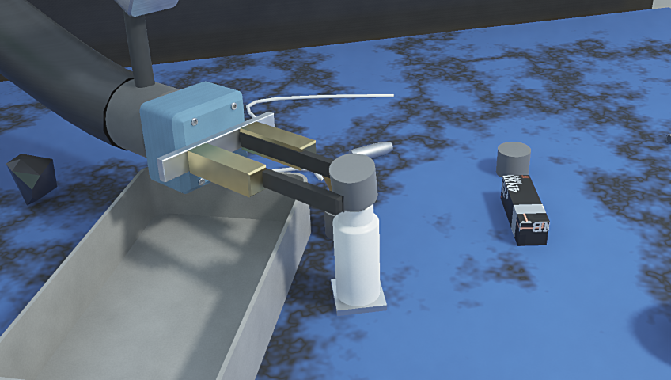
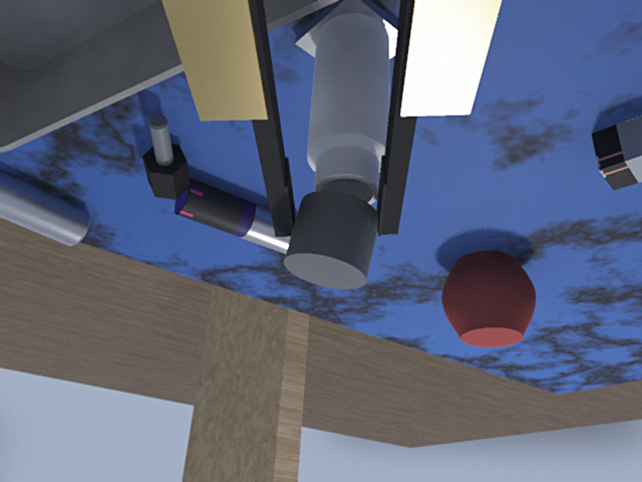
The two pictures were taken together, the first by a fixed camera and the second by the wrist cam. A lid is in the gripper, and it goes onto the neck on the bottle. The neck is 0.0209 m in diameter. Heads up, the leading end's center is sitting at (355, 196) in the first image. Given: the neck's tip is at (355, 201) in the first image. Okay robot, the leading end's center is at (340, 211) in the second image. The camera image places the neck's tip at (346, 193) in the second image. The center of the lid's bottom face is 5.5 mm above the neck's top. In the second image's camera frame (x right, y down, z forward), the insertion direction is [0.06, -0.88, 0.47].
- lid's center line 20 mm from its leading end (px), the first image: (352, 169)
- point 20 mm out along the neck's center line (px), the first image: (354, 172)
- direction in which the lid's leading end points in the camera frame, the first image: [0.11, 0.75, 0.66]
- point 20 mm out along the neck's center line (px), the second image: (344, 249)
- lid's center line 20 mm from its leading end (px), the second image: (325, 268)
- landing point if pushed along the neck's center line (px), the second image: (340, 196)
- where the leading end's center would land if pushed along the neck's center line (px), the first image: (355, 204)
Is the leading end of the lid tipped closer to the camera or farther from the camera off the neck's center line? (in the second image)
closer
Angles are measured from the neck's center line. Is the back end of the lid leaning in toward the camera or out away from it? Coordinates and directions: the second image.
away
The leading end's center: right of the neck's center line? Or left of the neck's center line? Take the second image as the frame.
left
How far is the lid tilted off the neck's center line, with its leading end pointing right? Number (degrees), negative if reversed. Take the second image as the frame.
10
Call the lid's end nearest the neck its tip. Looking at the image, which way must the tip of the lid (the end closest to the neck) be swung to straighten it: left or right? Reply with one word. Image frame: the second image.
left
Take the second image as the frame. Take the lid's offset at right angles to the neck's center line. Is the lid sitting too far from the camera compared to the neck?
Yes
